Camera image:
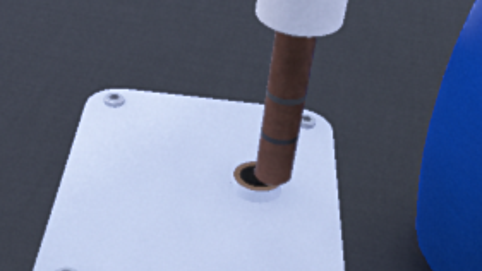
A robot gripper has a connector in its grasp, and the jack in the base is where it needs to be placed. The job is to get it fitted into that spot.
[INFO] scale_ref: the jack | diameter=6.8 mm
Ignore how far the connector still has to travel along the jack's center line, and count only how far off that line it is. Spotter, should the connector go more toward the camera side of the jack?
No
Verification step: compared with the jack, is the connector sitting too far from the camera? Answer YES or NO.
NO
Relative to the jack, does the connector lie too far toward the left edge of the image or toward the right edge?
It lies too far toward the right edge.
